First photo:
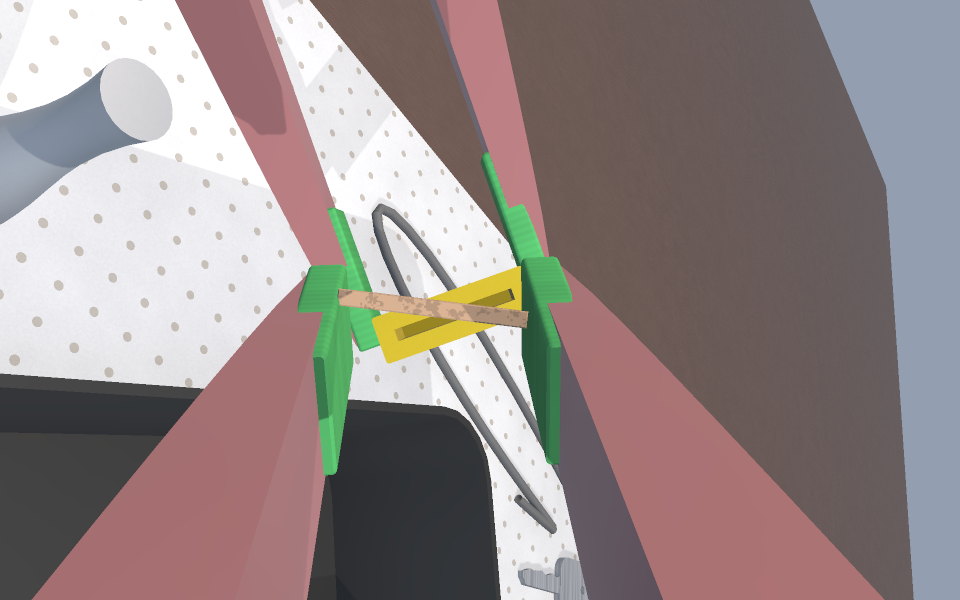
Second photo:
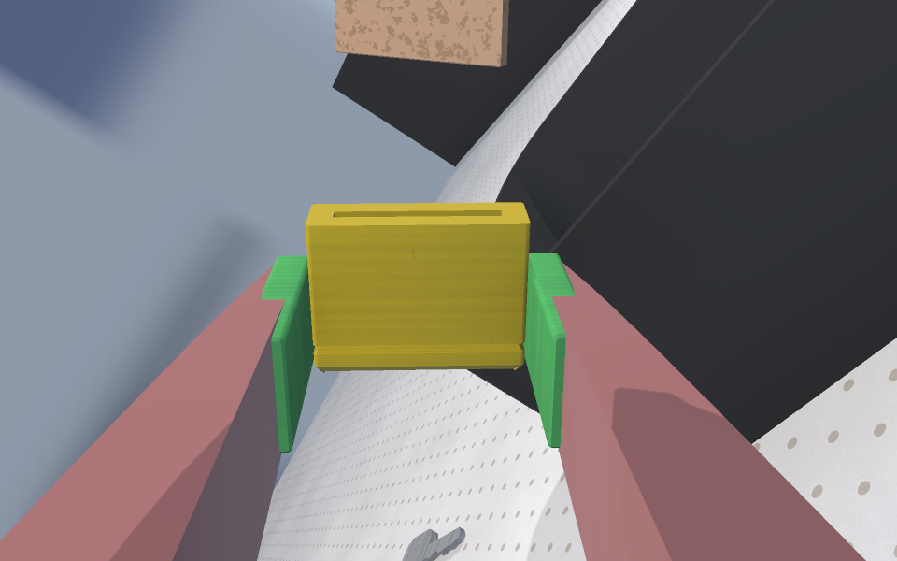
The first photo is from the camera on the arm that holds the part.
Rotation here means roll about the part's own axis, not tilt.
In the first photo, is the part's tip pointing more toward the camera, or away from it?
away

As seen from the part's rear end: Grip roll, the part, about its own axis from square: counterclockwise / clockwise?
clockwise

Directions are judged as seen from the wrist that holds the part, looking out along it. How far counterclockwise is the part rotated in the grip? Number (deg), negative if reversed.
-9.3

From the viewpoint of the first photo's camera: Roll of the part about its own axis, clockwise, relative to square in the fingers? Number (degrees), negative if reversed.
9.3

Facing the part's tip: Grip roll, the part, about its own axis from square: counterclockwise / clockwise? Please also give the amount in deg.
9.3° counterclockwise
